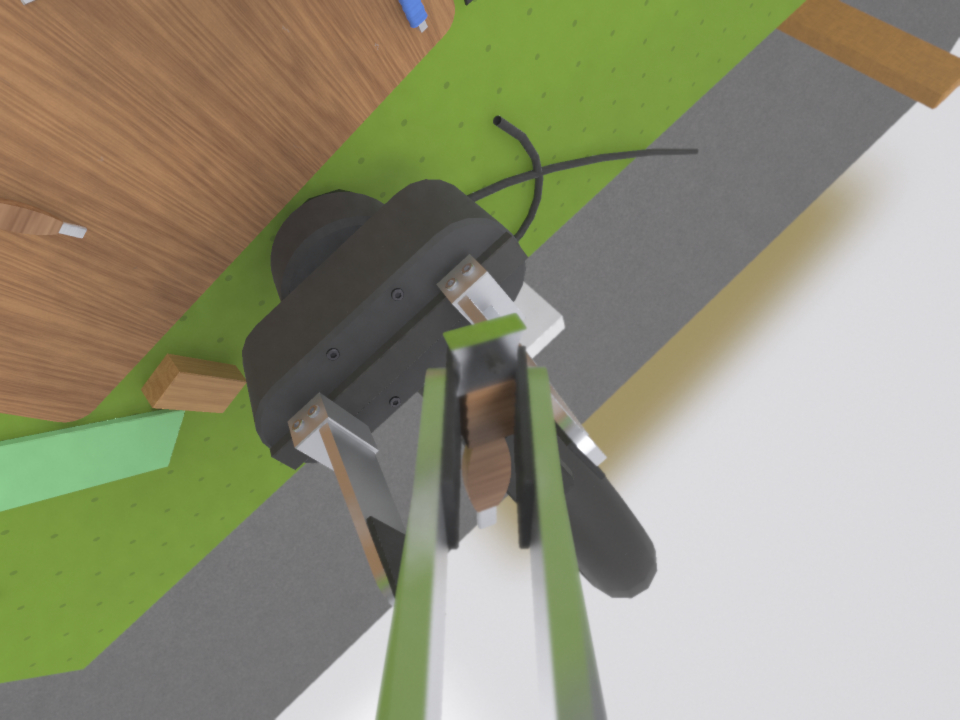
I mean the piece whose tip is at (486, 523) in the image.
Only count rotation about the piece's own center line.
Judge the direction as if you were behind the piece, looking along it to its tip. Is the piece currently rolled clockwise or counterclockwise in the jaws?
Counterclockwise
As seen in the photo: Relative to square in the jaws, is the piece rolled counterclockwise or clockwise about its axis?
Counterclockwise
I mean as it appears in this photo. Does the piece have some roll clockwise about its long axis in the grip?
No
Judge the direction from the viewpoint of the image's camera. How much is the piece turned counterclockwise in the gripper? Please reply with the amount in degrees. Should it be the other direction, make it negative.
22
